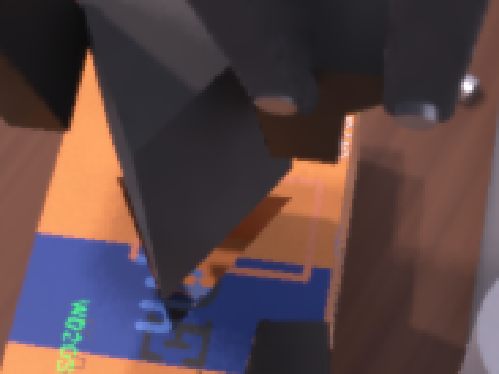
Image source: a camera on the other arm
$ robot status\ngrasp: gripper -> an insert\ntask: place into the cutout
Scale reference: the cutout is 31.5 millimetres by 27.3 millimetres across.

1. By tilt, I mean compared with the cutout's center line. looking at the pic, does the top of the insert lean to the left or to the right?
right
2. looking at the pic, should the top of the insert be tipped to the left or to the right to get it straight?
left
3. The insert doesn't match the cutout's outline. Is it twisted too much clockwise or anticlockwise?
clockwise
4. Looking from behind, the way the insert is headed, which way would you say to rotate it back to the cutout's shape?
Counterclockwise.
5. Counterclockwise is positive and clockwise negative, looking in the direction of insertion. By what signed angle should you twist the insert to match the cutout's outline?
+2°
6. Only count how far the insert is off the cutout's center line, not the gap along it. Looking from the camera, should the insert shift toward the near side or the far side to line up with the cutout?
Far side
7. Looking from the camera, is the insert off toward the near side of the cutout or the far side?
Near side
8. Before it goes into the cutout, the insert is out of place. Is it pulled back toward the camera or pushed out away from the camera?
Pulled back
